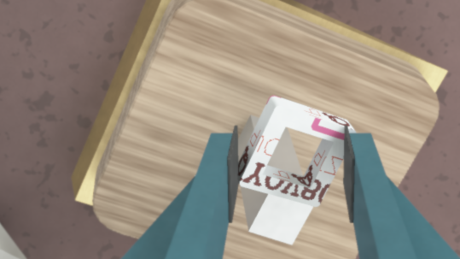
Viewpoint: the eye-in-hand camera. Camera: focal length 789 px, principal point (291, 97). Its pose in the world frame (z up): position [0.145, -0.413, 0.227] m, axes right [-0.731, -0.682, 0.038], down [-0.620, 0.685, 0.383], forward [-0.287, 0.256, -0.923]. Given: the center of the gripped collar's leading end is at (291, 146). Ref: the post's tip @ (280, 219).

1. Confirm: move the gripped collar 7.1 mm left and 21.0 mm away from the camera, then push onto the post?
No. Tilt the gripped collar's back end 6° left, pivoting on its leading end. Then make that move, and push it straight on.
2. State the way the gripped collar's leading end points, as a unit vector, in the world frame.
[0.19, 0.12, -0.97]
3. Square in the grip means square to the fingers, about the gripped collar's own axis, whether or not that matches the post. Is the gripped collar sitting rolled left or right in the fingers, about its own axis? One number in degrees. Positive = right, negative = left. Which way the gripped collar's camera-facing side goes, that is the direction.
26
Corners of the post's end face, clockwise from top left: (269, 192), (313, 206), (292, 244), (248, 231)
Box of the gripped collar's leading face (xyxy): [233, 93, 349, 195]
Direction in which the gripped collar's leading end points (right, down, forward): [-0.26, -0.41, 0.88]
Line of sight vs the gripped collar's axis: 32°
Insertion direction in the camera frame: [-0.16, -0.43, 0.89]
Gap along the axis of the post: 3.6 mm
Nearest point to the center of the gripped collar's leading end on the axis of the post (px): (283, 227)
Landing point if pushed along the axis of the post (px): (289, 138)
